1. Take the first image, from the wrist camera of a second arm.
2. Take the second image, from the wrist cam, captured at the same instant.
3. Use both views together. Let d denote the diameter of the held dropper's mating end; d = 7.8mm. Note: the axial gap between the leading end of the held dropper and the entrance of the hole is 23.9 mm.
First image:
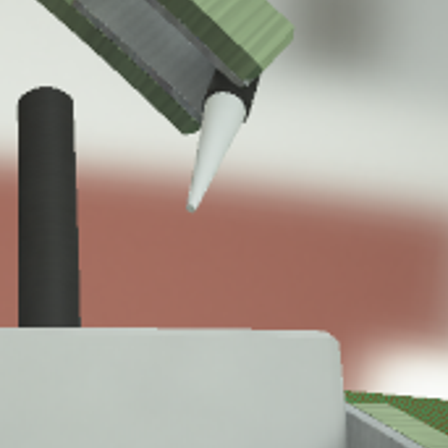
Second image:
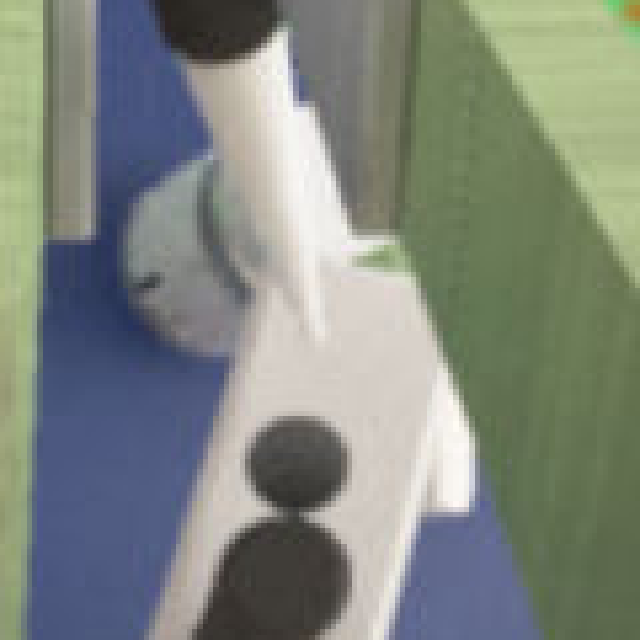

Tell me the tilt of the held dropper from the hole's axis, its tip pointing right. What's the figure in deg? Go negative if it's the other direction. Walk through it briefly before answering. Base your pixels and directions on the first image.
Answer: Tip at [190, 208]
30 mm back along its center line: [224, 113]
If it were straight, that would be at [174, 55]
The difference has a component of 45.2 px right
At about 5.56 px/mm, that's 45.2 / 5.56 = 8.1 mm
Its rear end leans asin(8.1 / 30) = 16° that way, so its tip points left
=> -16
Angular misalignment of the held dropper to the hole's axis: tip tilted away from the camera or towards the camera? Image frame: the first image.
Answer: towards
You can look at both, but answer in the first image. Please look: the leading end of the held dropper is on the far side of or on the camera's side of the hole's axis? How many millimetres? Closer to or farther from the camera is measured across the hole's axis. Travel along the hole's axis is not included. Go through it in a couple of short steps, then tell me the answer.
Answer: The first image: tip at [190, 208], hole at [175, 350]
The second image: tip at [313, 339], hole at [297, 464]
Let g be the gap along the axis, d the offset away from the first image's camera, and s the offset to the right in the first image
s ≈ 3.9 mm
In the first image it looks 22.1 mm out along the axis: 0.96 g - 0.27 d = 22.1
In the second image it looks -2.7 mm across the axis (right is positive): -0.99 d + 0.11 s = -2.7
Solving: g = 23.9 mm, d = 3.2 mm
=> 3.2 mm to the far side
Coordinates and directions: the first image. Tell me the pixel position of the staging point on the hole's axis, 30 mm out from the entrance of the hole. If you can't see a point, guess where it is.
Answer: [162, 167]
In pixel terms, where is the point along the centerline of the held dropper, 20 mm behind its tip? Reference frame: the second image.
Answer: [262, 153]
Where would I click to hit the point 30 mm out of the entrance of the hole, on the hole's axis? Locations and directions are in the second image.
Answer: [334, 376]
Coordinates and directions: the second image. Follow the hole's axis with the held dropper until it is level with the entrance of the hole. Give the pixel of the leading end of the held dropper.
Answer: [287, 414]
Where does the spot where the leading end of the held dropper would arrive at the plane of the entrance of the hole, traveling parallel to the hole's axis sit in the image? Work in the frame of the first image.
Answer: [202, 355]
